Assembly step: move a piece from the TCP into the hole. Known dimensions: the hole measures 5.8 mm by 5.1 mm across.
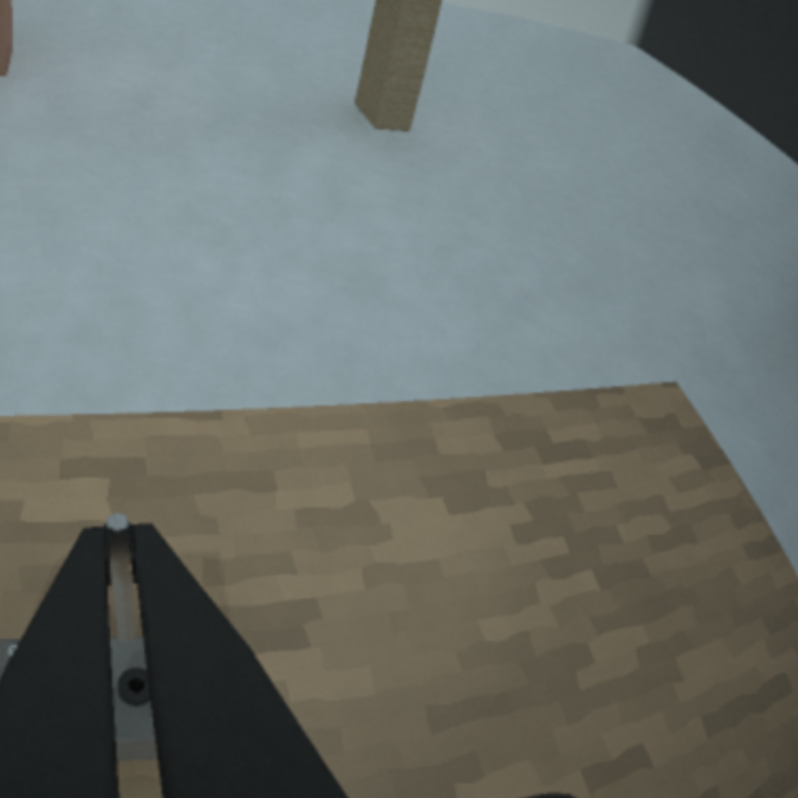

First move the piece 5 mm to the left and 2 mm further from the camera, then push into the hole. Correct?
Not yet. That move goes the wrong way. Swing the piece's tail end 5° to the right and 5° nearer to the camera, pivoting on its tip. Shift the piece 5 mm to the right and 2 mm further from the camera. Then guide it straight in.
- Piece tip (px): x=126, y=635
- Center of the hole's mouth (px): x=136, y=684
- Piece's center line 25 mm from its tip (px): x=122, y=586
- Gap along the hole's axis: 44 mm
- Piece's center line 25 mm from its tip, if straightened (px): x=129, y=594
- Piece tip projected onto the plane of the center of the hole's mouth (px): x=122, y=688
